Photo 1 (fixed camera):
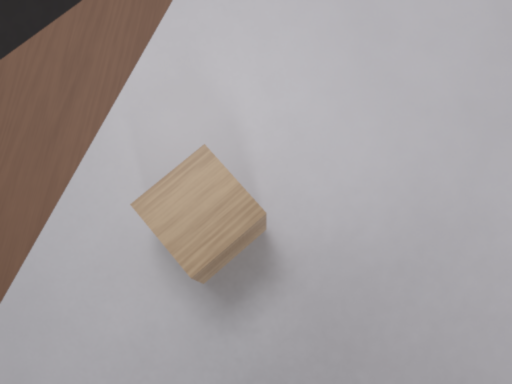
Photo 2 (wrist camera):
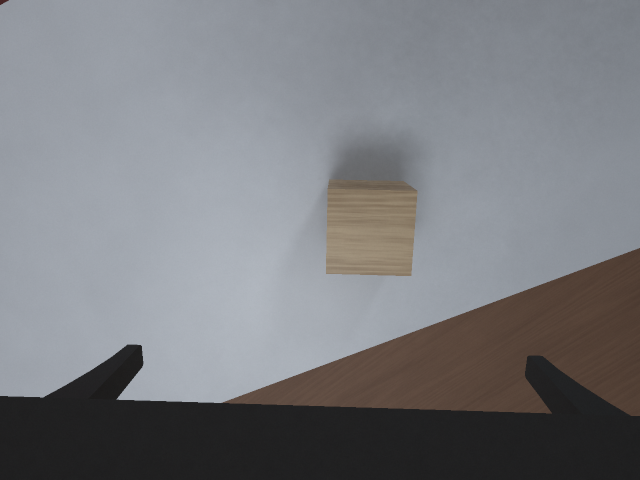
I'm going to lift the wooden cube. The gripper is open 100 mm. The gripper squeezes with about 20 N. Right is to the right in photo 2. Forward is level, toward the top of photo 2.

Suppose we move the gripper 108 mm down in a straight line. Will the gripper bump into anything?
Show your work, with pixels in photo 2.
Path of the gripper's tip: (331, 359) to (333, 249)
Height above the table: 146 mm to 38 mm
Nothing is in the way.
Answer: No.
